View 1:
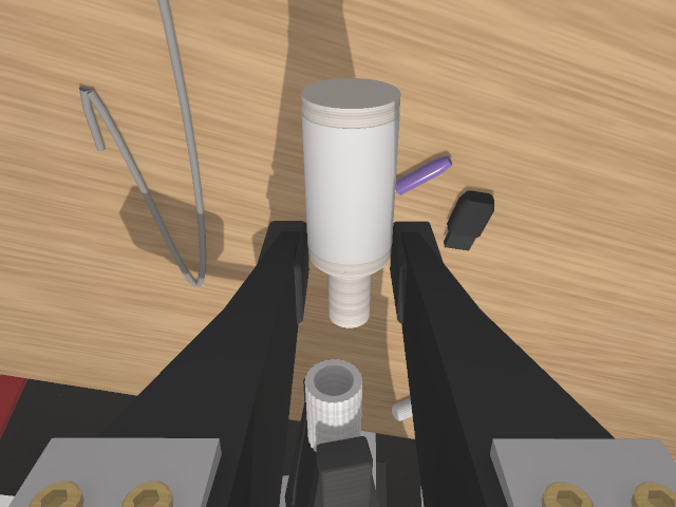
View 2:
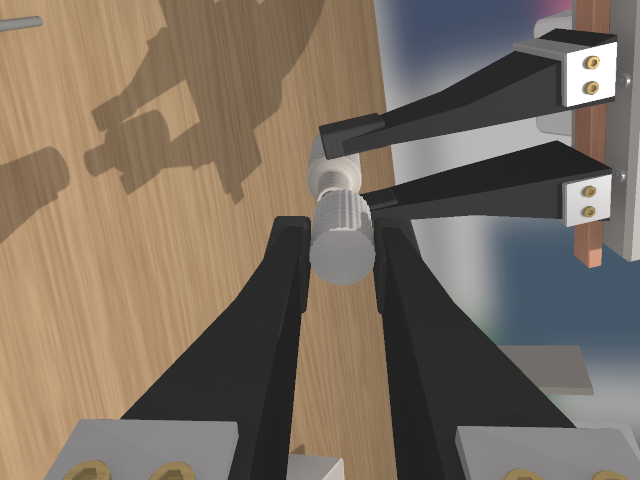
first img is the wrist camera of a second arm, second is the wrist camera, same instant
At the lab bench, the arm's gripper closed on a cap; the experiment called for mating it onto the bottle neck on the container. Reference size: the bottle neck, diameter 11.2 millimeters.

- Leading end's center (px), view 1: [333, 380]
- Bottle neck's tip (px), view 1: [349, 314]
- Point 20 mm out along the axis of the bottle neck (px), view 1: [348, 366]
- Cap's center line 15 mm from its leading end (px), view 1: [334, 413]
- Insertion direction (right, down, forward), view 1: [0.00, -0.83, -0.56]
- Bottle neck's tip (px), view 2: [333, 202]
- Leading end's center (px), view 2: [342, 215]
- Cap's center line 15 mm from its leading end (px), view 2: [342, 238]
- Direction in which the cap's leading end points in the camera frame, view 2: [0.02, -0.45, 0.89]
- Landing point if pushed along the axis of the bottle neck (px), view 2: [341, 188]
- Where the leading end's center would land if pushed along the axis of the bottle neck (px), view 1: [332, 324]
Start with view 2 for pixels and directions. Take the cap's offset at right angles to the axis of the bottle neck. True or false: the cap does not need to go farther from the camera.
False
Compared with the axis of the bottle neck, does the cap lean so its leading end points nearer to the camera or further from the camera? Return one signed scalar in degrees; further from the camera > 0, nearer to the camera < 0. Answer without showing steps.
0.0
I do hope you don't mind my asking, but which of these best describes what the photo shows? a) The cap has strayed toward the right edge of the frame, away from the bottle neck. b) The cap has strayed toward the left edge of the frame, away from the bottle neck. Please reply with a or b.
a
